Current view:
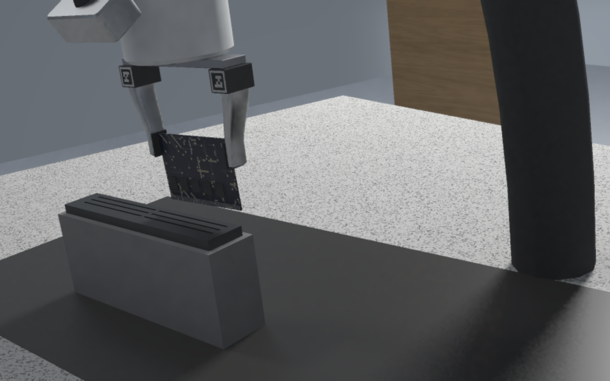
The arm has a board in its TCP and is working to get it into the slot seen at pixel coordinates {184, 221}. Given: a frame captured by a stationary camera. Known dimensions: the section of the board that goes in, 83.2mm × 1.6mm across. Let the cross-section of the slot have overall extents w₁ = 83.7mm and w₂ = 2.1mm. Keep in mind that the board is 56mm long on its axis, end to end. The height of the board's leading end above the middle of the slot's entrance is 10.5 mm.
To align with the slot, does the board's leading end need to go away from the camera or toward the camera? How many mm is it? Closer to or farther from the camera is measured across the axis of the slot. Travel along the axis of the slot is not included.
Hard to tell from this view: somewhere between 3.0 mm toward and 7.0 mm away. A closer look or another angle would help.
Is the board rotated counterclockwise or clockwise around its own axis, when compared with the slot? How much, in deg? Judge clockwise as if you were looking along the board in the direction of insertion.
0°
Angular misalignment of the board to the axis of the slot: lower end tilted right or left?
Right
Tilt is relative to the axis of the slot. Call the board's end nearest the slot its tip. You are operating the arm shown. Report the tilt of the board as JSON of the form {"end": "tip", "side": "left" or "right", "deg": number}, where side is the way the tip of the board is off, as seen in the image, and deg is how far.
{"end": "tip", "side": "right", "deg": 2}
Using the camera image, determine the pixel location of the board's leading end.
(205, 204)
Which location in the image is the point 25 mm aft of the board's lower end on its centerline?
(199, 174)
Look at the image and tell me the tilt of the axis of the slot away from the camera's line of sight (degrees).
71
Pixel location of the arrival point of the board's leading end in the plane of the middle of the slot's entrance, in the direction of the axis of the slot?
(207, 216)
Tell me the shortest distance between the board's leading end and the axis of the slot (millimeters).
18.4
